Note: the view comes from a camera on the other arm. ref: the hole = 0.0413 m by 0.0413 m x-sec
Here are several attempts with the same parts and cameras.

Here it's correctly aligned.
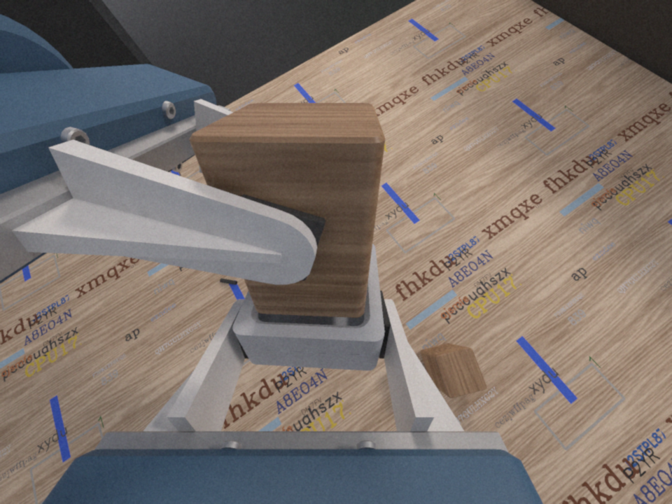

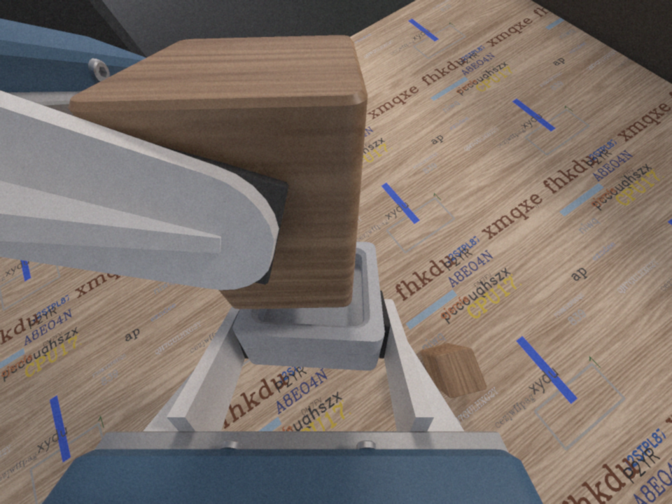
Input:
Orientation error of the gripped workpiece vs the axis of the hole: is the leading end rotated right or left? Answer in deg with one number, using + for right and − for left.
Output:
+2

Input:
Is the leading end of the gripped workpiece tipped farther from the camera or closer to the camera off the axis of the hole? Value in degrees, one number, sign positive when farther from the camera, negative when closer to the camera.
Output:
+10

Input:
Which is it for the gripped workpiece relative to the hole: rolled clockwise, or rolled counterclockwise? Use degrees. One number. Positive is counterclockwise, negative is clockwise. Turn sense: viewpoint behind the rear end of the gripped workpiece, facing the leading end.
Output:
+4

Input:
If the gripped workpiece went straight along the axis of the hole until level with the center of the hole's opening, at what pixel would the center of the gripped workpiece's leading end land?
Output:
(300, 285)

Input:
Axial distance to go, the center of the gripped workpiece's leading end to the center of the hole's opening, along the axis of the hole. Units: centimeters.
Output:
1.48 cm

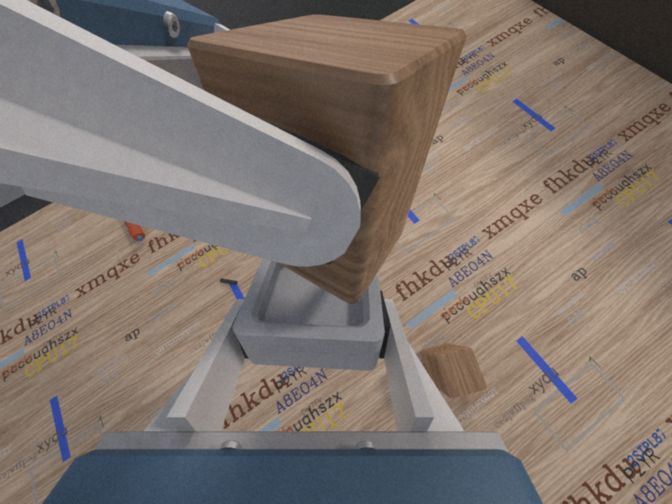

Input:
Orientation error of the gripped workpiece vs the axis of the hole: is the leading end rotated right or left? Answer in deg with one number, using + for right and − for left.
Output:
0

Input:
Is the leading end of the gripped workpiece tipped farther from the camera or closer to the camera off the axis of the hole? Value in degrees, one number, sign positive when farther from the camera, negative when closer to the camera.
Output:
+10

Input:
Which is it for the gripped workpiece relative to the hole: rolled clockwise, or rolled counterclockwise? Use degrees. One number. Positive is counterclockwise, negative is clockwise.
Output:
-29

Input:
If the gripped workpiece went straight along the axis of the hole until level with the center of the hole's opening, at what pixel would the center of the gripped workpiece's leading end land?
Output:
(336, 274)

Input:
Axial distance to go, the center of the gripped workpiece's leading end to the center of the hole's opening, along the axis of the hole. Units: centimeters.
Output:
1.83 cm

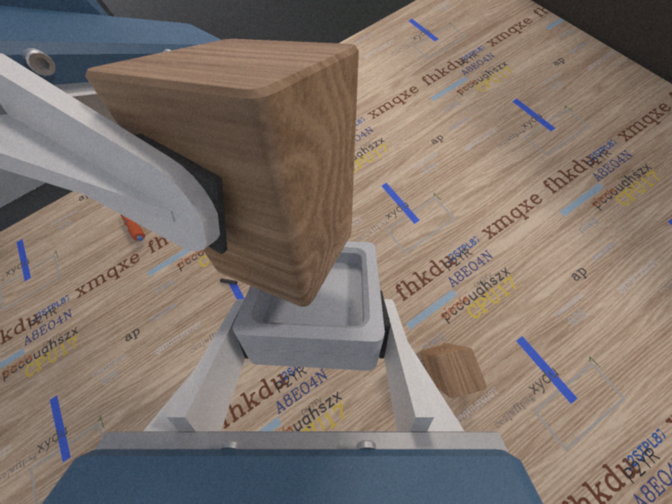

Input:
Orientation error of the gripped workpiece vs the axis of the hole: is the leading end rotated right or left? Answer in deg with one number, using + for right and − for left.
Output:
+2

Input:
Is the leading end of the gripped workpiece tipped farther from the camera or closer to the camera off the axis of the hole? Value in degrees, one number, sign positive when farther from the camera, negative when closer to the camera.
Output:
+8

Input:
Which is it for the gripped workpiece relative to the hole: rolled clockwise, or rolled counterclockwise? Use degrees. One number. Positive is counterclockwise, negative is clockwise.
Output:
-21

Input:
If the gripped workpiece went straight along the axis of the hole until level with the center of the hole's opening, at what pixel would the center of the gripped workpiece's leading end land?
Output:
(293, 275)

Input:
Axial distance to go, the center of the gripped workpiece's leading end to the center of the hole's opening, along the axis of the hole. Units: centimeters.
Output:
1.48 cm

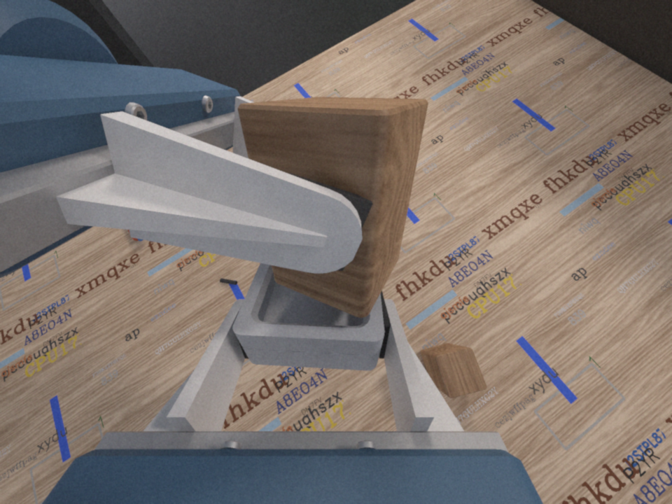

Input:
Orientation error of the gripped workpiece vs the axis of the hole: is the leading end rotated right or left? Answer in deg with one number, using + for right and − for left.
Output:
0

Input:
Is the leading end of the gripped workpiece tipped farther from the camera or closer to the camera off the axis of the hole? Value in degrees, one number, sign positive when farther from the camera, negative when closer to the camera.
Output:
-5

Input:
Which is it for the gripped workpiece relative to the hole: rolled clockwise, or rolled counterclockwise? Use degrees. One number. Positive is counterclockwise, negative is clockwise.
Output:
-25

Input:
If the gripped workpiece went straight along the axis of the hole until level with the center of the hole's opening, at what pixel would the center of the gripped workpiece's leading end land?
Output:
(339, 276)

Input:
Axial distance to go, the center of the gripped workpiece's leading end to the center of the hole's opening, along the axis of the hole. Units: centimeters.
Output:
0.45 cm

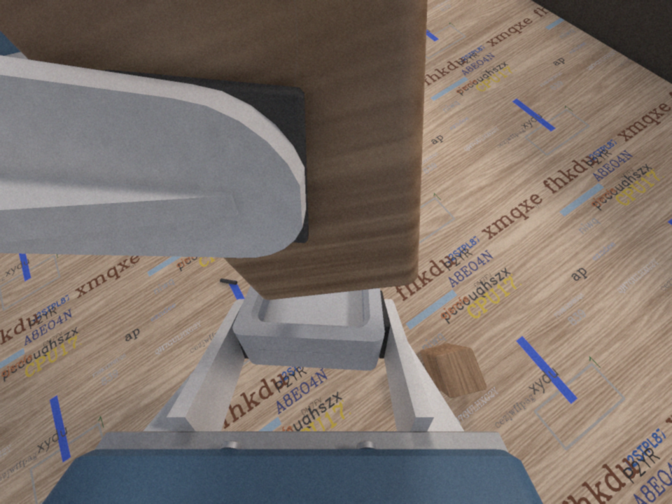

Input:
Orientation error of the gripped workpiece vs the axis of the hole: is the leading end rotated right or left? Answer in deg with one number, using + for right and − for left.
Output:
+14

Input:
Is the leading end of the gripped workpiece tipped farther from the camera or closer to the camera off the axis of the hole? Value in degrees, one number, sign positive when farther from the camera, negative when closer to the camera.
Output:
+8

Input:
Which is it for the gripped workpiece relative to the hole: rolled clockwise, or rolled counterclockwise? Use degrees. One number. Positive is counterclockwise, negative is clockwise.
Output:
+1

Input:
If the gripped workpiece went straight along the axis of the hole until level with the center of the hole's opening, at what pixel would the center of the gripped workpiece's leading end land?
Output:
(336, 302)

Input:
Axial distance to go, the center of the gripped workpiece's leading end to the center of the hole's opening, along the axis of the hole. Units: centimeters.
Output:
3.32 cm
